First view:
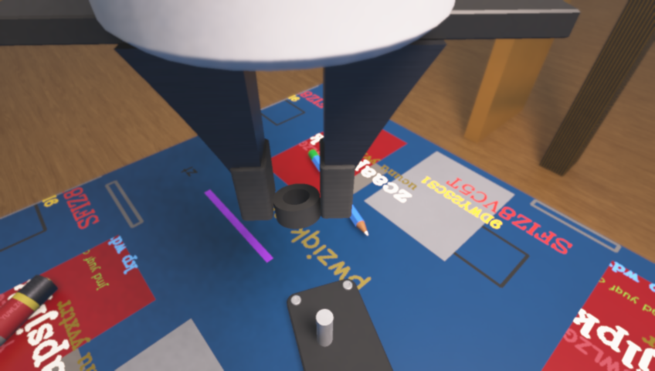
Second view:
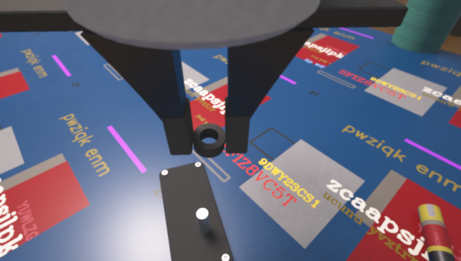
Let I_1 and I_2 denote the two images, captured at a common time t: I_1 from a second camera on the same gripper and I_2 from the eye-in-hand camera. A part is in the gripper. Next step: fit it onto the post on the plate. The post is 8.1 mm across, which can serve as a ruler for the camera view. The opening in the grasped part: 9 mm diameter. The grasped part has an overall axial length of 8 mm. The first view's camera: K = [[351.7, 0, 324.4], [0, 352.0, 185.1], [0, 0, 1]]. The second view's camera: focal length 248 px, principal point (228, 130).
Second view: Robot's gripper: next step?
Tilt the part's top 3° left and 10° away from the camera, pivoting on its leading end. Shift the part 8.4 mm left and 2.9 mm away from the camera. Then push it straight on.
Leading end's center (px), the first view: (298, 214)
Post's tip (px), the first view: (324, 317)
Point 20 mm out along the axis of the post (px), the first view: (324, 295)
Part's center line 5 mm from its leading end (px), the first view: (297, 202)
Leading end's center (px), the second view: (209, 144)
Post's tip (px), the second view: (202, 213)
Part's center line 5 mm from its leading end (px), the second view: (209, 139)
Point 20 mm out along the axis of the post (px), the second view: (200, 198)
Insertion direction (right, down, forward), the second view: [0.00, 0.73, 0.69]
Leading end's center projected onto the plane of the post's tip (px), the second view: (214, 215)
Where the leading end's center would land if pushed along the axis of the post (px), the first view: (306, 314)
